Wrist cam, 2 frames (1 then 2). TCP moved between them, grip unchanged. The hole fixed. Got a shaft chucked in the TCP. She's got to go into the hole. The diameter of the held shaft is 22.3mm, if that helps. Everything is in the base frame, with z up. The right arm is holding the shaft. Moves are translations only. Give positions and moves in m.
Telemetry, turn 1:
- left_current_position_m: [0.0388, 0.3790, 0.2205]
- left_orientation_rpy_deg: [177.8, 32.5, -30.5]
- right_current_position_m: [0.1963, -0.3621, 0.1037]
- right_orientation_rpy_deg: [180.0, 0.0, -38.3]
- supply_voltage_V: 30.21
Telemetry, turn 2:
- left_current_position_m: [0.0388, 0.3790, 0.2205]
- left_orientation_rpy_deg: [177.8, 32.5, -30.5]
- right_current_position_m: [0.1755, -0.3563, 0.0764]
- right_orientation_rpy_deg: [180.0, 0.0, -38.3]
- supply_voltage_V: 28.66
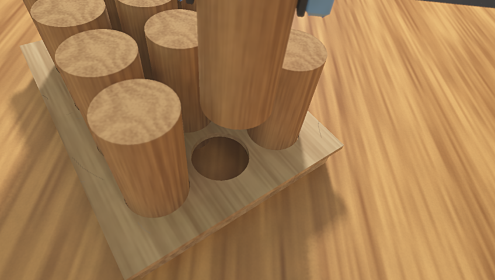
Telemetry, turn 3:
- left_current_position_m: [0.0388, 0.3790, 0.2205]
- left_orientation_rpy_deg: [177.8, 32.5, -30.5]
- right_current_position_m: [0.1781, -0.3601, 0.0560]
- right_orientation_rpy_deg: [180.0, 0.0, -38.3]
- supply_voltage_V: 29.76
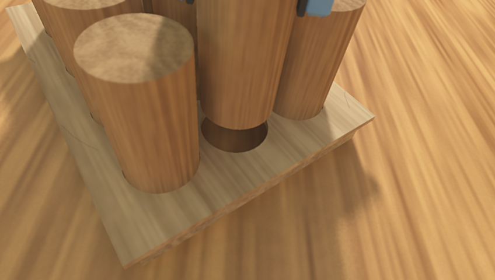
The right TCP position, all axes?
[0.1781, -0.3601, 0.0560]

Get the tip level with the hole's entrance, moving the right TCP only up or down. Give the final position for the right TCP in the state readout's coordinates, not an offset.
[0.1781, -0.3601, 0.0449]
